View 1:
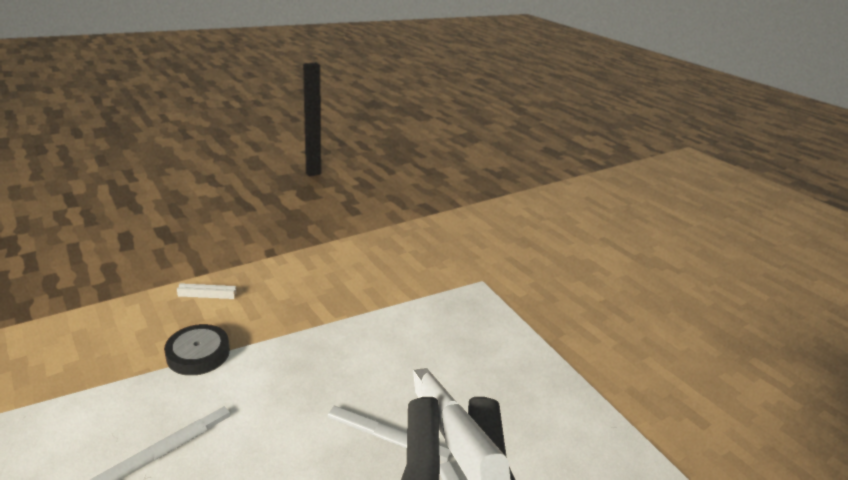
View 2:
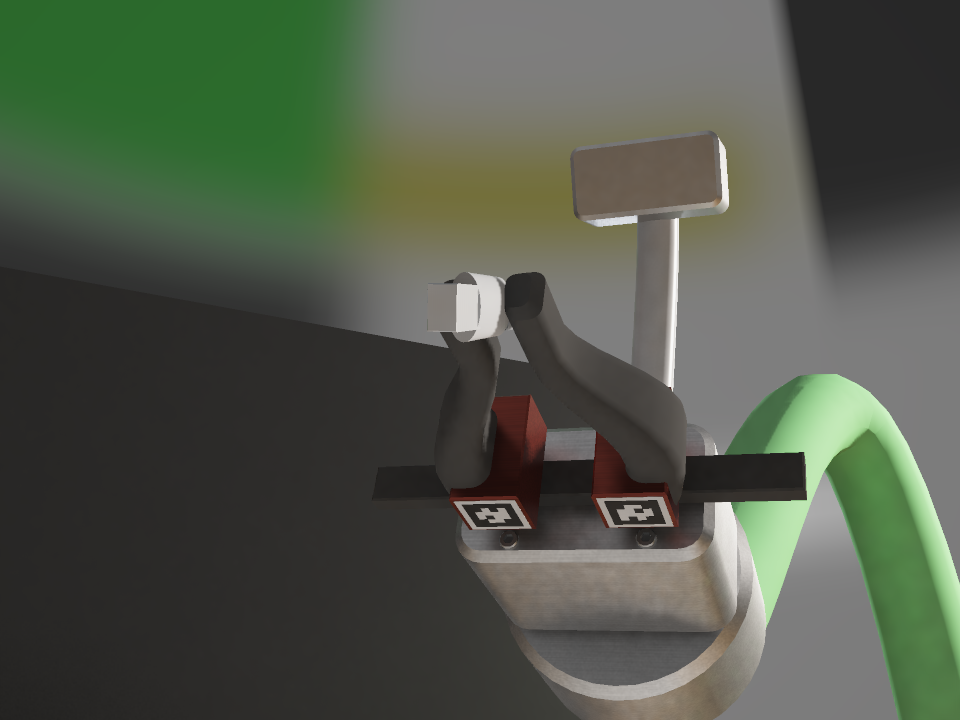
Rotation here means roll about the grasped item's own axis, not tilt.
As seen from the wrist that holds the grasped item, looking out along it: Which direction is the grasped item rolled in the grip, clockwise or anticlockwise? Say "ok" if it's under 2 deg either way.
anticlockwise

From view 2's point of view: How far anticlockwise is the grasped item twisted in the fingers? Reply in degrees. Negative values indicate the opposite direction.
-6

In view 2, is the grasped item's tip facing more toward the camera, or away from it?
toward

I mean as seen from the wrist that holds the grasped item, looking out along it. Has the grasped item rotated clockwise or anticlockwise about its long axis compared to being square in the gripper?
anticlockwise

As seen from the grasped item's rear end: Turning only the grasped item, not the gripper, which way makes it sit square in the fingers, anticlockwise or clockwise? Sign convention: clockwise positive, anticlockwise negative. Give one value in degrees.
6
